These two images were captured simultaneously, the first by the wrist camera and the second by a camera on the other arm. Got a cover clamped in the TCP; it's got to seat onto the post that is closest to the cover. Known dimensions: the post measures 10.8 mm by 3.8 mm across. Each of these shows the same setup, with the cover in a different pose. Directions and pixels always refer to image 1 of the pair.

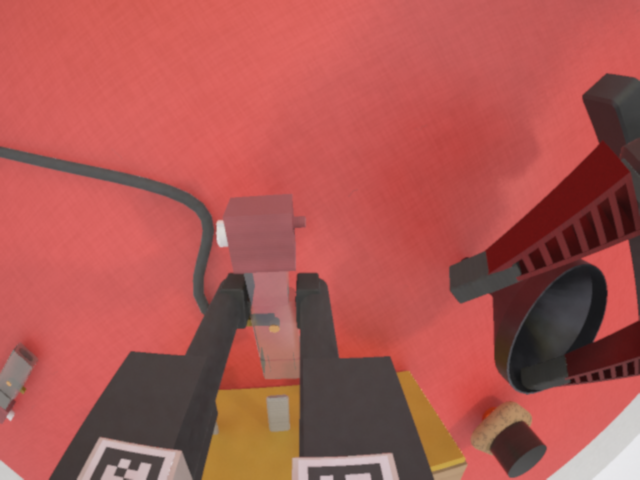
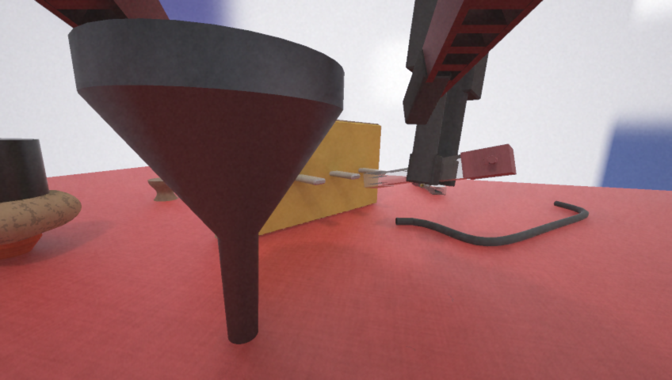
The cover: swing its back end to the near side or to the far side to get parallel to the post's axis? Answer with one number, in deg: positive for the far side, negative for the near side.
14.9
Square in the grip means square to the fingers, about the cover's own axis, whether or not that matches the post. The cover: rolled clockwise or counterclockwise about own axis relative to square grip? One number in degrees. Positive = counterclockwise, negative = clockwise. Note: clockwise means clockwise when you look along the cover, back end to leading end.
0.4
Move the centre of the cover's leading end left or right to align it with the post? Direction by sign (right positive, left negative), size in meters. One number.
-0.0035
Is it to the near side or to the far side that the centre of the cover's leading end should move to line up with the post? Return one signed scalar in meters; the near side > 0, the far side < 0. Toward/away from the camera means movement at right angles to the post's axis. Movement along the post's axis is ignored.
0.0011
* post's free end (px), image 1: (277, 396)
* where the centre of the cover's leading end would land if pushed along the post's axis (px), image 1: (284, 394)
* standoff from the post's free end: 0.0154 m

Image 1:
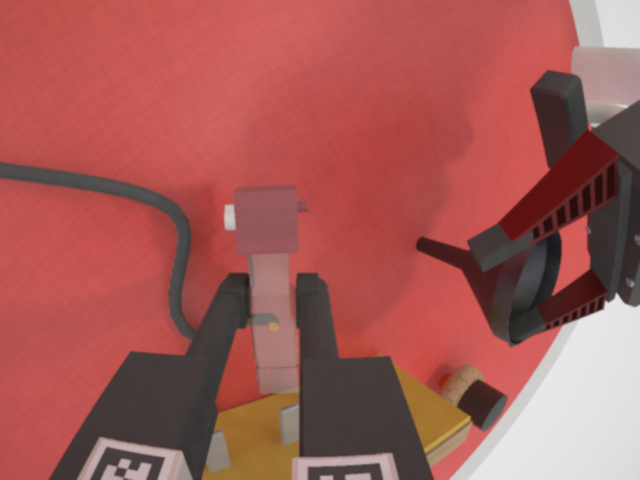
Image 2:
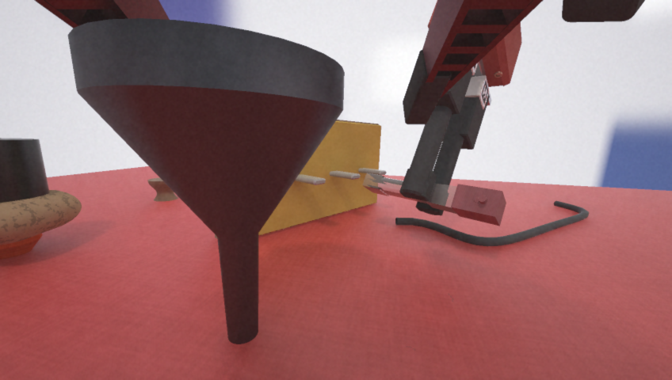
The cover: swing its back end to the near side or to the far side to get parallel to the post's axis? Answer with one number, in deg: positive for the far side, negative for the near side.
-1.1
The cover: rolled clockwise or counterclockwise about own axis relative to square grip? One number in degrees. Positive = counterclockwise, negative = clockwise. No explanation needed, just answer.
3.0
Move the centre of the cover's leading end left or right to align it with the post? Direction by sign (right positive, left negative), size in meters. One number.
0.0041
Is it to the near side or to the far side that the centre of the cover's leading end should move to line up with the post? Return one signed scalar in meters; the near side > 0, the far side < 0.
0.0020
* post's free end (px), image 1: (289, 406)
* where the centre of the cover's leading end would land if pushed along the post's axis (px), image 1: (280, 404)
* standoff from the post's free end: 0.0108 m

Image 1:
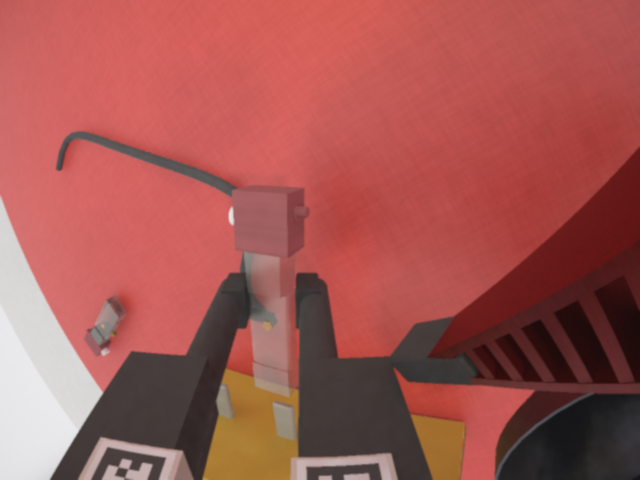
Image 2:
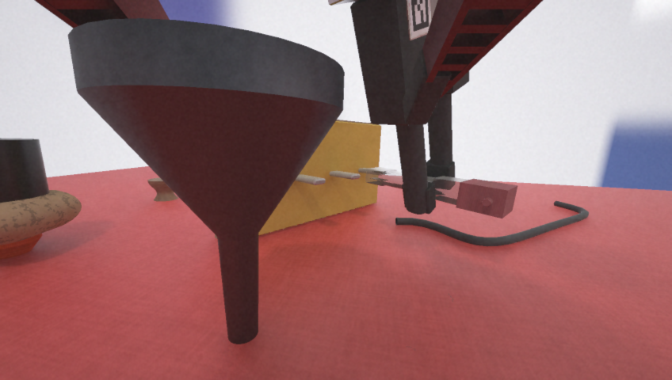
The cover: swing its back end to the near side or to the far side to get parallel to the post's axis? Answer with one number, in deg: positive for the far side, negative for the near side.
-1.1
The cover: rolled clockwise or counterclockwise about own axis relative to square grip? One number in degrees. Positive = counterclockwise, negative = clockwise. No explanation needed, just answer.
-23.9
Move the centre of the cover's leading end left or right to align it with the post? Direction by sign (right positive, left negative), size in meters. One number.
0.0017
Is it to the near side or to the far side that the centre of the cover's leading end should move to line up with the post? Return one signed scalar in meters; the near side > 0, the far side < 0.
-0.0032
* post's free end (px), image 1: (283, 404)
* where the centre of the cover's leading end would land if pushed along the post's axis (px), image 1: (280, 409)
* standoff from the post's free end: 0.0152 m
